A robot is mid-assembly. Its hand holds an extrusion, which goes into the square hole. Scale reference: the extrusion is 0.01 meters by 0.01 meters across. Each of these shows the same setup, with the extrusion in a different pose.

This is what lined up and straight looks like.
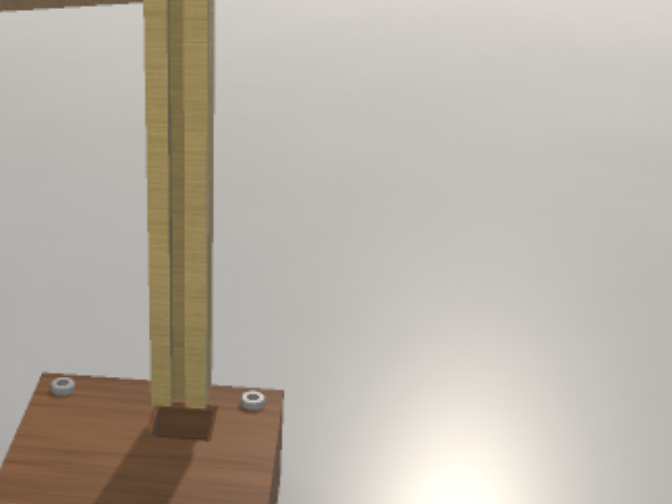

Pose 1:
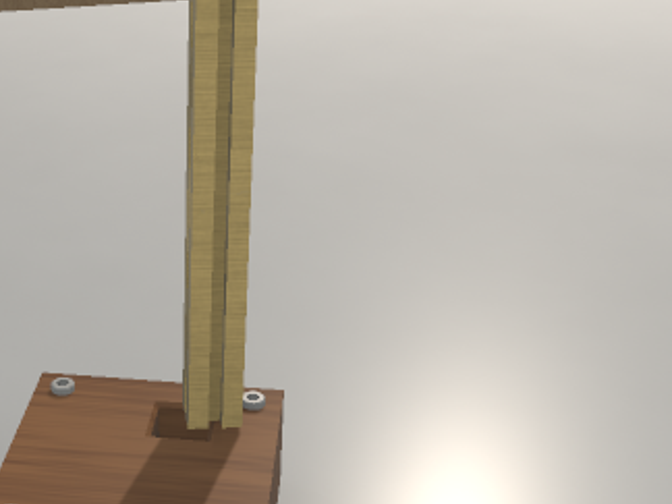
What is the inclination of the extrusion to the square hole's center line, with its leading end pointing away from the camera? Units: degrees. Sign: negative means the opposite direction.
-4

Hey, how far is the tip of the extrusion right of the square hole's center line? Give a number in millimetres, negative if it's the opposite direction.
6

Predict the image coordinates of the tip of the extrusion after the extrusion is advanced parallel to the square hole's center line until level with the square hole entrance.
[211, 417]

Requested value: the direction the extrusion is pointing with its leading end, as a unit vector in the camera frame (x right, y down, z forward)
[0.02, 0.90, 0.43]

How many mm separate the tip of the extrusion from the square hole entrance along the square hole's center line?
1 mm

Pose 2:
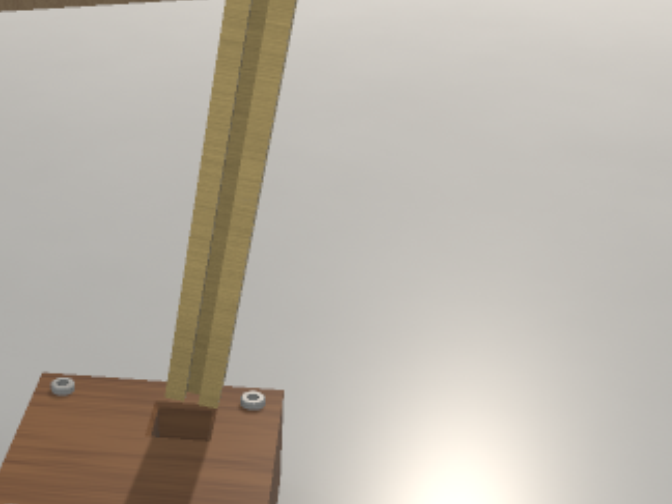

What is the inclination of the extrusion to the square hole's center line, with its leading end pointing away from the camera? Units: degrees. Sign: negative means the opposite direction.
10

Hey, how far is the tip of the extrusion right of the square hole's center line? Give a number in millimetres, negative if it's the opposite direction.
3

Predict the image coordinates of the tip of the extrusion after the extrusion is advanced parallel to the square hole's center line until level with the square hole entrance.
[195, 412]

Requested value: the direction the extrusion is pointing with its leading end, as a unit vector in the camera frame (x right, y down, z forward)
[-0.07, 0.77, 0.64]

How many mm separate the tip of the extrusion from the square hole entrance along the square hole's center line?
6 mm
